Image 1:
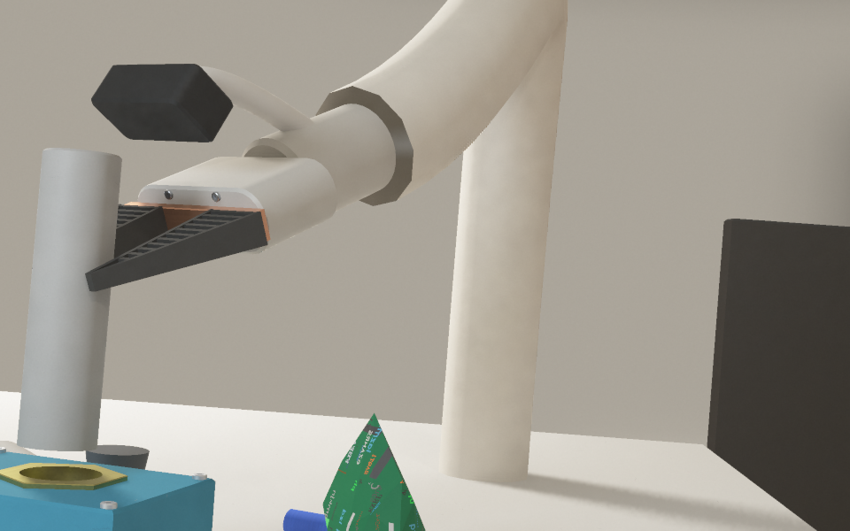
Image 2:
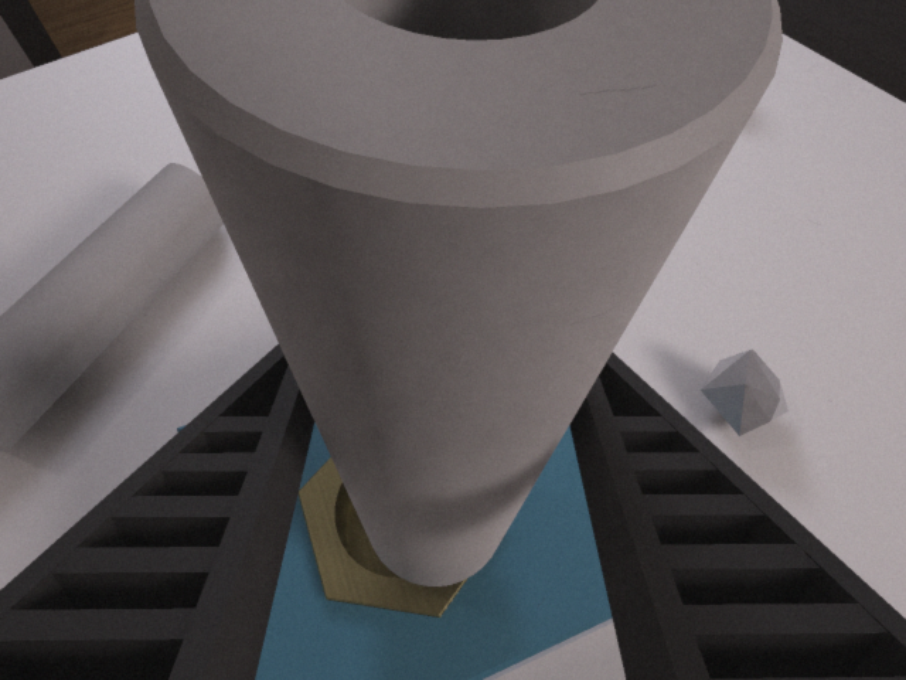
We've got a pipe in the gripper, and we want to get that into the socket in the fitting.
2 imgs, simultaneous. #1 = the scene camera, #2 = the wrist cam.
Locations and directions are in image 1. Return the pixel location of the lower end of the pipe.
[57, 446]
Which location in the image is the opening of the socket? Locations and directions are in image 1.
[61, 473]
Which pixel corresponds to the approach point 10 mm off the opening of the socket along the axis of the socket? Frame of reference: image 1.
[62, 450]
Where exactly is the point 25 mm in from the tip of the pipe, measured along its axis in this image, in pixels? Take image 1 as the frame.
[62, 389]
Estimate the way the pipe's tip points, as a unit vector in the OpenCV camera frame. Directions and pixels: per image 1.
[-0.08, 1.00, -0.03]
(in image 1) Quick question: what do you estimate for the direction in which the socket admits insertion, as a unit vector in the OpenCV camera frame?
[-0.07, 1.00, 0.01]
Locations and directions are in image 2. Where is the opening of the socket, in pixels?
[401, 507]
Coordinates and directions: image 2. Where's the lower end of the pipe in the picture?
[435, 511]
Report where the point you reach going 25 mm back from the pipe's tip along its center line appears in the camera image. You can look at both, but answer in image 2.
[437, 484]
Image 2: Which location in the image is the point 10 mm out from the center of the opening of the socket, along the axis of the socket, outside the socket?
[398, 496]
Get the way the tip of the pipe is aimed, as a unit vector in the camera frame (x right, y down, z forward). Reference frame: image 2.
[-0.04, 0.49, 0.87]
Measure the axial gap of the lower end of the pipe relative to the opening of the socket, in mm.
10.2
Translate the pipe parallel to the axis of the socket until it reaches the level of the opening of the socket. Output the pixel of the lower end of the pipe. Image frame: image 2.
[436, 521]
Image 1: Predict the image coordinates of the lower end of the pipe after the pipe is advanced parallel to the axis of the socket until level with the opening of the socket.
[55, 469]
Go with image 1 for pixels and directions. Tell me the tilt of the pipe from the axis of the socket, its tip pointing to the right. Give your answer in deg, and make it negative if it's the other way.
-1
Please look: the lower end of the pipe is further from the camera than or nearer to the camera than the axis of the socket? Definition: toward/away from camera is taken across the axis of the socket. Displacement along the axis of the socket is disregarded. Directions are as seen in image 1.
Further
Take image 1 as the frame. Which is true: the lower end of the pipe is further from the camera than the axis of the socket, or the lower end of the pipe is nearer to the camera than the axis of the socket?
Further
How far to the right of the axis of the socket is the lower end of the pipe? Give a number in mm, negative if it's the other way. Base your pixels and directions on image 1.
-2.5
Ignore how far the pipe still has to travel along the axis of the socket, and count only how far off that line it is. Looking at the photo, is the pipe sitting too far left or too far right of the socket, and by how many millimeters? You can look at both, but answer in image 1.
Too far left, 2.5 mm
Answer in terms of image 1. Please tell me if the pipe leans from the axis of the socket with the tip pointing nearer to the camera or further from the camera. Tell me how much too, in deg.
2 deg nearer
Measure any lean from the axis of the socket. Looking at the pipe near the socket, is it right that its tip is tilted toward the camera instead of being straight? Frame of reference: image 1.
Yes
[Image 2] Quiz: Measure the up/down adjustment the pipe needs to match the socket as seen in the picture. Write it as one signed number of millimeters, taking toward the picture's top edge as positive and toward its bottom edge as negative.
+3.8 mm
